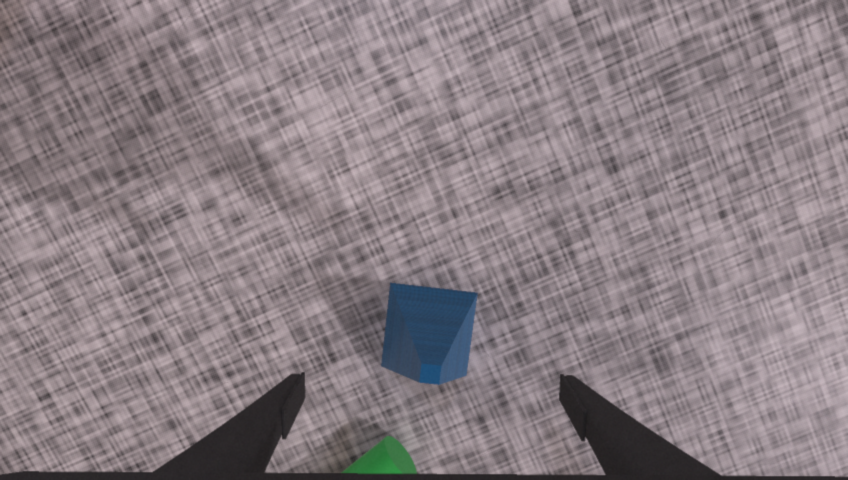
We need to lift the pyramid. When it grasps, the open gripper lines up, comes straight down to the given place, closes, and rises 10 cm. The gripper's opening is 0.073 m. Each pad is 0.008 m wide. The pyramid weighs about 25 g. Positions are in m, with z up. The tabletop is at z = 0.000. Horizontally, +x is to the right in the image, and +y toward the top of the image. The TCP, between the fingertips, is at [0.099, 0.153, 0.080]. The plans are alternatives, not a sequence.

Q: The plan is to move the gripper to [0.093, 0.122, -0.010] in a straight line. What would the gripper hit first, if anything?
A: The table

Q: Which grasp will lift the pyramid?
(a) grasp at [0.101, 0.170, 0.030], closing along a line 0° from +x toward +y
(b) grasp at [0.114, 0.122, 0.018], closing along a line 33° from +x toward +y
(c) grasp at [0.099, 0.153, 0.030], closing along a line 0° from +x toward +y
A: (c)

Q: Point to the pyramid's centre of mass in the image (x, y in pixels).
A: [429, 341]

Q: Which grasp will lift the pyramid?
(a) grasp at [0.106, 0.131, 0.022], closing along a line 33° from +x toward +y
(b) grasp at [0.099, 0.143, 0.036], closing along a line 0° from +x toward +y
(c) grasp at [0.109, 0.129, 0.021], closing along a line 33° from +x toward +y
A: (b)

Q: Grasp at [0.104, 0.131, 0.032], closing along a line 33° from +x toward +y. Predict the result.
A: It slips out as the fingers close.

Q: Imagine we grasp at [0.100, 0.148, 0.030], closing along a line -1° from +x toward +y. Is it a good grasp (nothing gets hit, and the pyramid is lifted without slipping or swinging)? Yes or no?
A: Yes

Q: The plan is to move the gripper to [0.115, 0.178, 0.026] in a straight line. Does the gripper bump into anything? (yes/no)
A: no

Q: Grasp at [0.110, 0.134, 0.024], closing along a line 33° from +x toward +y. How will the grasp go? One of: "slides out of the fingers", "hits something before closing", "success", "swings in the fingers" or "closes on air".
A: slides out of the fingers
